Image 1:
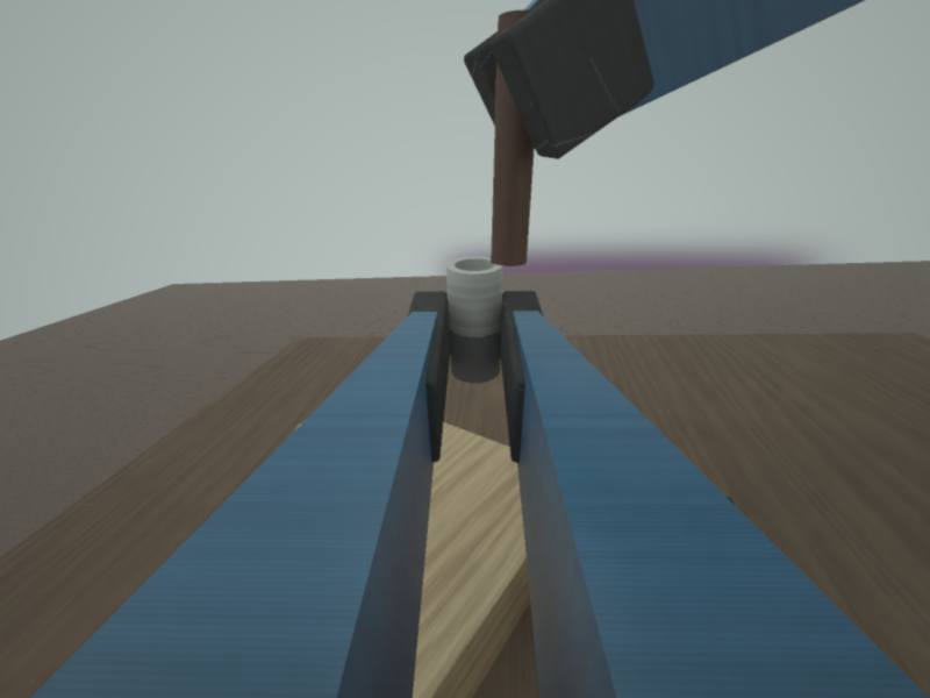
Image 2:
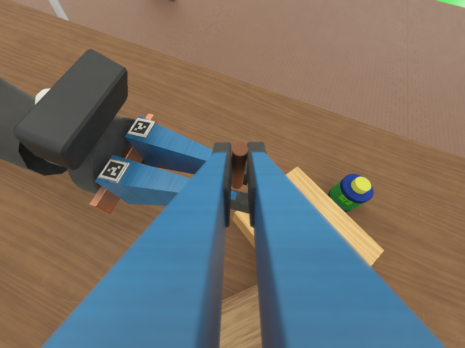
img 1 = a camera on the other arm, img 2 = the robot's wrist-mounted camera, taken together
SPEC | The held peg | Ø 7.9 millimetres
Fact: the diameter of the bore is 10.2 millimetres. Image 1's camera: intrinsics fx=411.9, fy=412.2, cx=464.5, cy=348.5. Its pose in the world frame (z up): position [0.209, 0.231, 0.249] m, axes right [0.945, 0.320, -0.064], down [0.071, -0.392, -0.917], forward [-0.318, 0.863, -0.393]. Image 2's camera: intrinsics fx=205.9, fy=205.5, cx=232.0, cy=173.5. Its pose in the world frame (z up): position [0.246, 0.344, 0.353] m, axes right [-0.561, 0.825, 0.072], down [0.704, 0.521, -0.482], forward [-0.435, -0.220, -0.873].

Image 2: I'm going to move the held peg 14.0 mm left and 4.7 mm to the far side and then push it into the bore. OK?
No. That move goes the wrong way. Swing the held peg's back end 3.4° left, pivoting on its tip. Move the held peg 14.0 mm right and 4.7 mm to the far side. Then slide it straight in.
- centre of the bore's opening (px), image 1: (474, 264)
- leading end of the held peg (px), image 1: (508, 261)
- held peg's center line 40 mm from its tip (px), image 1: (519, 36)
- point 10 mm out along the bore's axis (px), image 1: (474, 223)
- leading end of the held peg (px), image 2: (236, 183)
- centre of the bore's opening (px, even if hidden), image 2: (257, 181)
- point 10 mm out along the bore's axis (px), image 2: (258, 174)
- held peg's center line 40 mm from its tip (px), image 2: (239, 151)
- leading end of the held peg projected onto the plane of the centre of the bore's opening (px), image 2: (237, 186)
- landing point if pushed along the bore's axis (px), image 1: (508, 281)
